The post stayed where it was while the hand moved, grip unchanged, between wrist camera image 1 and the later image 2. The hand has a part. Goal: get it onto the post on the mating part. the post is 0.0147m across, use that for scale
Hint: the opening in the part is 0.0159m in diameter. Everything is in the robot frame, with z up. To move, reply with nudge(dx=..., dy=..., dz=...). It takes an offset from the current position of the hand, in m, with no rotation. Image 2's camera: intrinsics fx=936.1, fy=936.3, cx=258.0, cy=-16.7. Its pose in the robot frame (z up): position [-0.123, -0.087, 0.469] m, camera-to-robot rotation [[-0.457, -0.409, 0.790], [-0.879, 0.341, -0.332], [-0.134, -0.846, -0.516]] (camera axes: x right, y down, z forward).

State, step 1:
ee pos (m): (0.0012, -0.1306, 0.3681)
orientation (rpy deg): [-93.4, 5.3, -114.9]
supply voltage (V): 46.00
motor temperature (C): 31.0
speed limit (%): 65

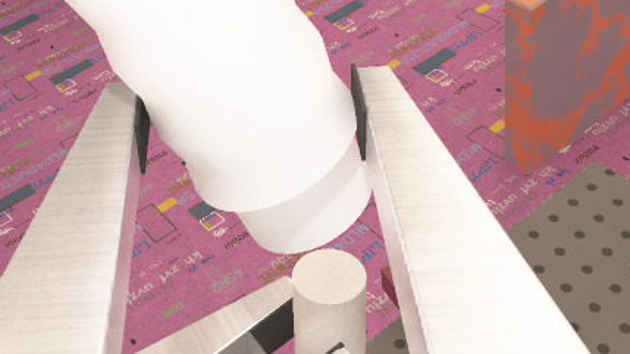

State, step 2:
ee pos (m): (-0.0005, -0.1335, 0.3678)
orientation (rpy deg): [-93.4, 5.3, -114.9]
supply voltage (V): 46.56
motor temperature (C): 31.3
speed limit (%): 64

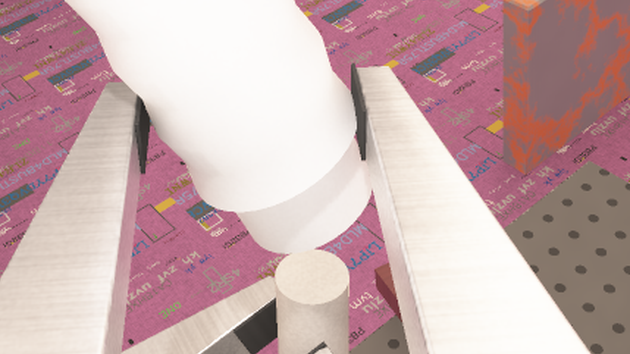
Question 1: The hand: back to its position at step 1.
nudge(dx=0.0017, dy=0.0029, dz=0.0003)
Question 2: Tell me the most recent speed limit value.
64%
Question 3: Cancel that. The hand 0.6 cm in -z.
nudge(dx=0.0000, dy=0.0000, dz=-0.0060)
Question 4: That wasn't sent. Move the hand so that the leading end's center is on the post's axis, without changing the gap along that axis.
nudge(dx=0.0027, dy=-0.0015, dz=-0.0002)
